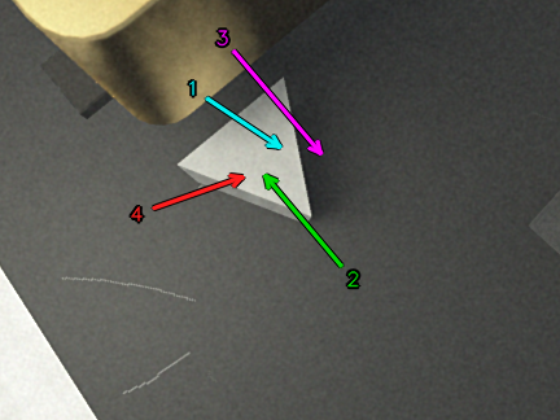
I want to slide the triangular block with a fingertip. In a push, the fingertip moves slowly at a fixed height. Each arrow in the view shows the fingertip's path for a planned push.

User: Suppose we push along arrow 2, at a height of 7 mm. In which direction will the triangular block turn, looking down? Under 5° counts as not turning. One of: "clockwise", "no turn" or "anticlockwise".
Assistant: no turn
